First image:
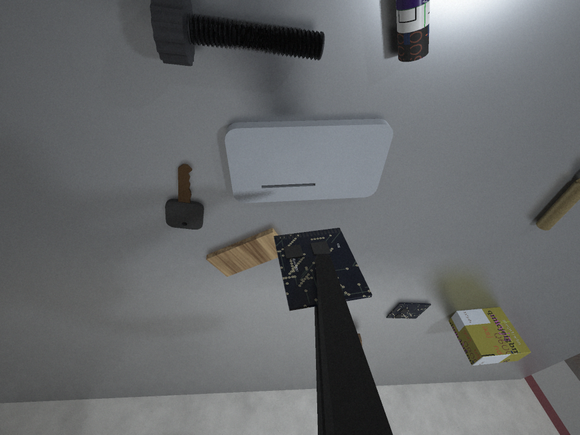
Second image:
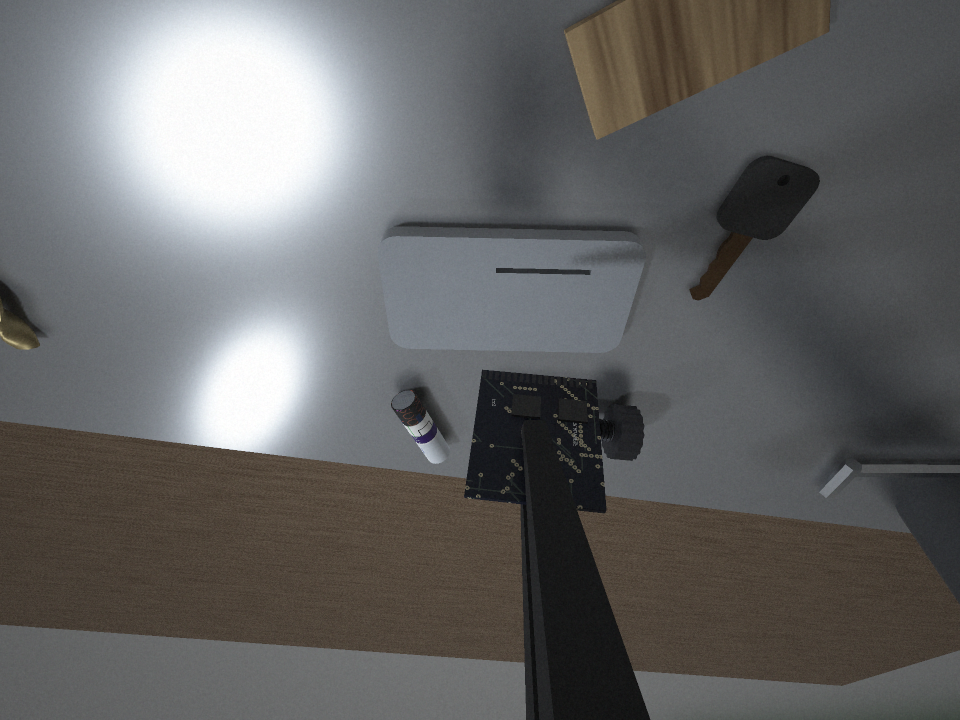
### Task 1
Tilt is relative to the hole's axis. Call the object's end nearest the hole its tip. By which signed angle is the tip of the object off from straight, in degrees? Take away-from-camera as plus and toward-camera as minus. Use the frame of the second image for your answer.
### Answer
-2°
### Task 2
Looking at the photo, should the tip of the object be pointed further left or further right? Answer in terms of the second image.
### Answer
It should be pointed further left.
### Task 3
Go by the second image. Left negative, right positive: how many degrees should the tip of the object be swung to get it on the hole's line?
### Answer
-6°
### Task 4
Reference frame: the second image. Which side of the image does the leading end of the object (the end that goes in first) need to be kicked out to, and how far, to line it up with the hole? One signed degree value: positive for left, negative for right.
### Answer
6°
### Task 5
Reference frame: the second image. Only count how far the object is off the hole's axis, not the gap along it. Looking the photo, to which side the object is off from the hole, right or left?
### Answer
Left
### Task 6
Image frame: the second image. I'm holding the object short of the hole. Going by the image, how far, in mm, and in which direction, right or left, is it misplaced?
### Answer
6.6 mm, left
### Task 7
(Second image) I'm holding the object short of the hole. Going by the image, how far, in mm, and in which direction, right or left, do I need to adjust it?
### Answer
6.6 mm, right
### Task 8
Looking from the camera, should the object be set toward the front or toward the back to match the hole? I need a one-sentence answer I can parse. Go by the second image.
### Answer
It should be set toward the front.
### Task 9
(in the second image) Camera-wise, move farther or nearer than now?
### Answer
Nearer
